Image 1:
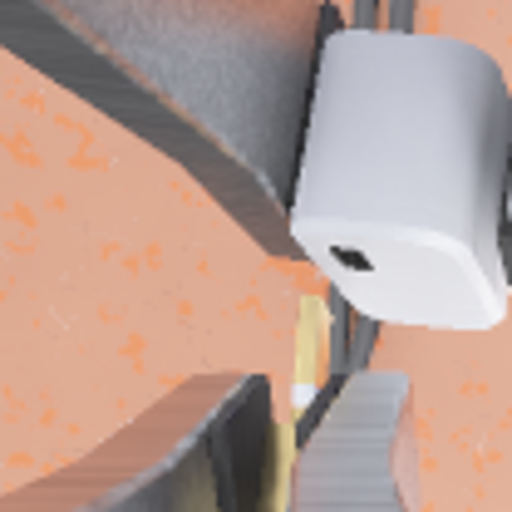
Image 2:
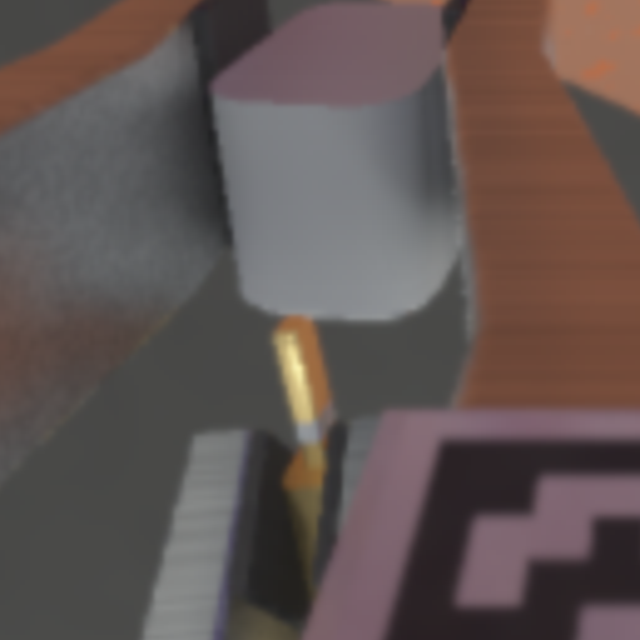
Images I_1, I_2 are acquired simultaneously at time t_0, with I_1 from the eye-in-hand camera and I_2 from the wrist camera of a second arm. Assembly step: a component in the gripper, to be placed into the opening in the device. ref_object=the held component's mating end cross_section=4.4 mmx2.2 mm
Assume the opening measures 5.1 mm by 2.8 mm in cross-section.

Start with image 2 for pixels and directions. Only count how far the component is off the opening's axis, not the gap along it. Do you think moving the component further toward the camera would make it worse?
No
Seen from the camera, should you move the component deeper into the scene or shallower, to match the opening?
Shallower
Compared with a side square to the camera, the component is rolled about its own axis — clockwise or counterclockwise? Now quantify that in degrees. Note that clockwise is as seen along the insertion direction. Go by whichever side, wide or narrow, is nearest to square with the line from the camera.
Unclear from this view: somewhere between 0° and 45° counterclockwise. I'd look again from closer, or from another side.
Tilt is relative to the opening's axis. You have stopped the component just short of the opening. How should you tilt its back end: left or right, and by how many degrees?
Left, 5°
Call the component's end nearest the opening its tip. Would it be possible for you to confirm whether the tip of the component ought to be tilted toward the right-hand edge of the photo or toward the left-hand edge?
It ought to be tilted toward the right-hand edge.
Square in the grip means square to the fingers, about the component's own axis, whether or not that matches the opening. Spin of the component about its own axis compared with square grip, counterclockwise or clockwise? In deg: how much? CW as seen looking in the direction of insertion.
Hard to tell from this view: probably between 10° clockwise and 35° counterclockwise. A closer look or another angle would help.
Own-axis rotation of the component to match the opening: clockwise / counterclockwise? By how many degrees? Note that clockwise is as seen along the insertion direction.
Can't tell exactly from this view: somewhere between 10° clockwise and 35° counterclockwise. I'd look again from closer, or from another side.
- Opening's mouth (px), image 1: (351, 259)
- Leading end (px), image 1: (315, 305)
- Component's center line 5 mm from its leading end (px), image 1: (312, 354)
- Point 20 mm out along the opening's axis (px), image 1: (316, 459)
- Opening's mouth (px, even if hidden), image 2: (314, 280)
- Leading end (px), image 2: (292, 322)
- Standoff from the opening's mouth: 4.9 mm
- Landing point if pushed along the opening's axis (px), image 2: (286, 275)
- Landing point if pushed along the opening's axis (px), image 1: (324, 258)
